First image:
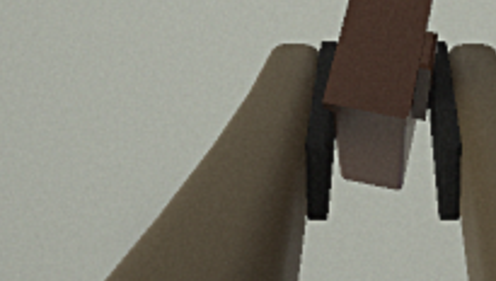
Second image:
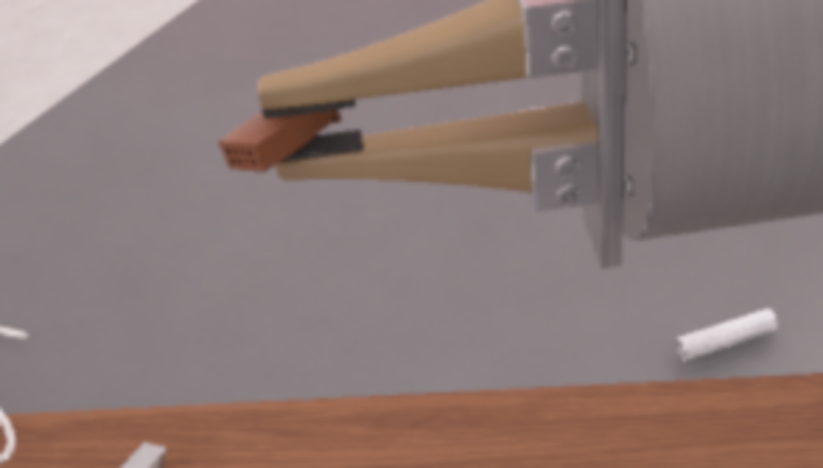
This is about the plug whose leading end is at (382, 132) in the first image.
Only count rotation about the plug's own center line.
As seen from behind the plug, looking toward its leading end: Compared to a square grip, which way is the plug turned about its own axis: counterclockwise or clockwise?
clockwise
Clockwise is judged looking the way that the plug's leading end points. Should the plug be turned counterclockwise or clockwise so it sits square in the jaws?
counterclockwise
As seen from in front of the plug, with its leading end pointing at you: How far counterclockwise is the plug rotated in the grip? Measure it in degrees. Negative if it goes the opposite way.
11.9
